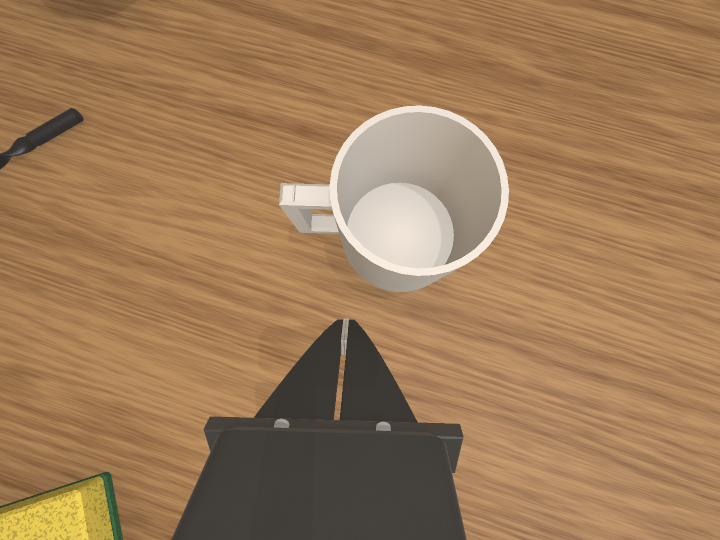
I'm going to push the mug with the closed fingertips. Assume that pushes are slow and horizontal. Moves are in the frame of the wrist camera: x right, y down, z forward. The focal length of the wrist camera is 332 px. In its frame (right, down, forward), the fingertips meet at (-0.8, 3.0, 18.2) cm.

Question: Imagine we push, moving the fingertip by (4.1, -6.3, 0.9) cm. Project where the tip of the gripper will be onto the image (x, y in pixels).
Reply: (419, 213)

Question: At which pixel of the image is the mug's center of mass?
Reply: (396, 219)

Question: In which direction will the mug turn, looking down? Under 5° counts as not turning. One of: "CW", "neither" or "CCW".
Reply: CCW

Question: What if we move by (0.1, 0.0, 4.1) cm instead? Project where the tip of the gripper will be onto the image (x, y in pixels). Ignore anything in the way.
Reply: (350, 314)

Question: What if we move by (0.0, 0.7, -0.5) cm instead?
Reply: (345, 340)
